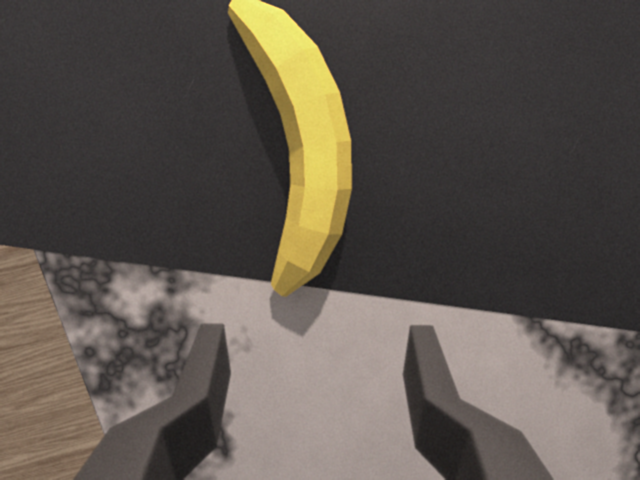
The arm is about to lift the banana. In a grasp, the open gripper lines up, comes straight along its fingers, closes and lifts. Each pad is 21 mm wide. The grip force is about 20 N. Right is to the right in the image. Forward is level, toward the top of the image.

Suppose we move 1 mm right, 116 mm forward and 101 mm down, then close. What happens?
The fingers miss it, and close on air.

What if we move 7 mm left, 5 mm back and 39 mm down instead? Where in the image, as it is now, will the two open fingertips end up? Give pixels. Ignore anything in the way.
(228, 321) and (368, 322)

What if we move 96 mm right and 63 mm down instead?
(489, 290) and (613, 291)
